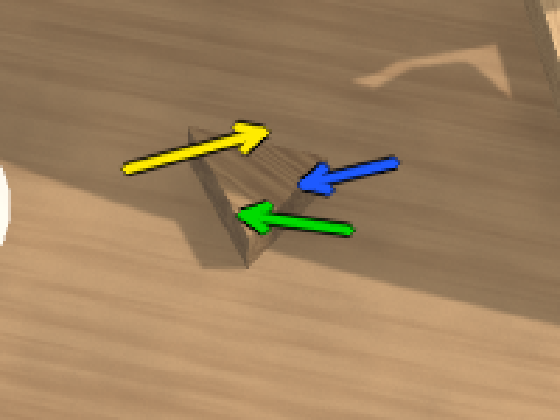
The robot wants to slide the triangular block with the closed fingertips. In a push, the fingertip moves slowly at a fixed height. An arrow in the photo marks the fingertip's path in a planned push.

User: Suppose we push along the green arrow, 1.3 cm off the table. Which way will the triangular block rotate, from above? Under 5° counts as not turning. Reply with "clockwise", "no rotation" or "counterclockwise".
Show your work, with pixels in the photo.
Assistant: The push goes from (348, 230) to (243, 214).
In the photo, it goes mostly left.
The center of mass is at (253, 189). Projected to the push's height, it's at (254, 184).
The push's line passes below the center of mass.
Pushing left, below the center of mass, turns it clockwise.
Answer: clockwise
